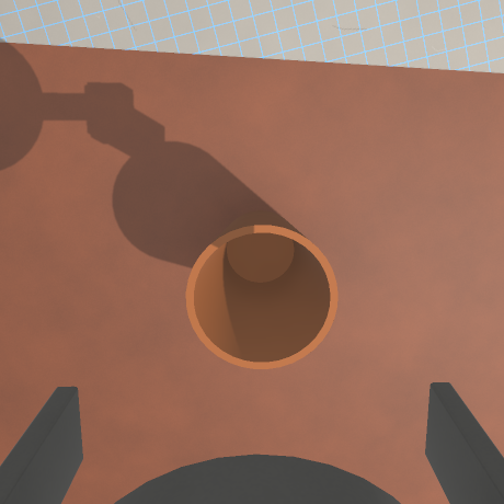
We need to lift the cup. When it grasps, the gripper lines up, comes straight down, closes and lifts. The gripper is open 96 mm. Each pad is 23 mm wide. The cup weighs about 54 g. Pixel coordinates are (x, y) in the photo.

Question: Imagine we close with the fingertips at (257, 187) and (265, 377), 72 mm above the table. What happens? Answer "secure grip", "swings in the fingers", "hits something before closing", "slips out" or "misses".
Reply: secure grip
